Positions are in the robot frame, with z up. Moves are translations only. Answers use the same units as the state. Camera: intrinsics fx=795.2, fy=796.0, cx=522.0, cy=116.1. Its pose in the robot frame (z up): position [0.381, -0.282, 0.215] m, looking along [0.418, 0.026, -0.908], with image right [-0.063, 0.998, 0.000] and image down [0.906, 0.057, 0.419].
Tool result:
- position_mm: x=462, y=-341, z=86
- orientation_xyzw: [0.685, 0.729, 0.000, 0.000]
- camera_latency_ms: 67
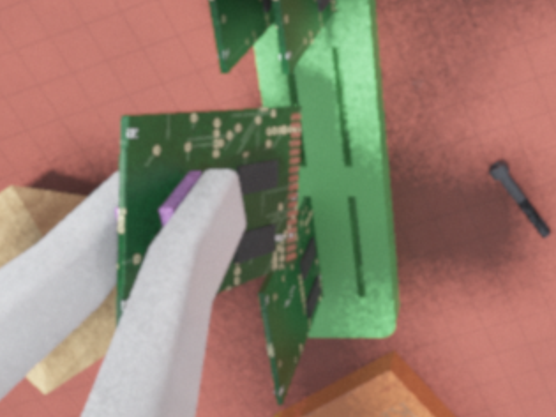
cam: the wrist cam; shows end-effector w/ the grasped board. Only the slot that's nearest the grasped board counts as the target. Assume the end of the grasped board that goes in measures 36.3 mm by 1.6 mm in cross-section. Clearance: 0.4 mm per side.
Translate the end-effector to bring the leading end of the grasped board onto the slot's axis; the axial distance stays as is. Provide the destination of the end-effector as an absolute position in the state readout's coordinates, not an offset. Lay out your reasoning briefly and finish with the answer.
Now at x=462, y=-341, z=86
Move by x=1, y=1, z=0
x: 462 + 1 = 463
y: -341 + 1 = -340
z: 86 + 0 = 86
So: x=463, y=-340, z=86
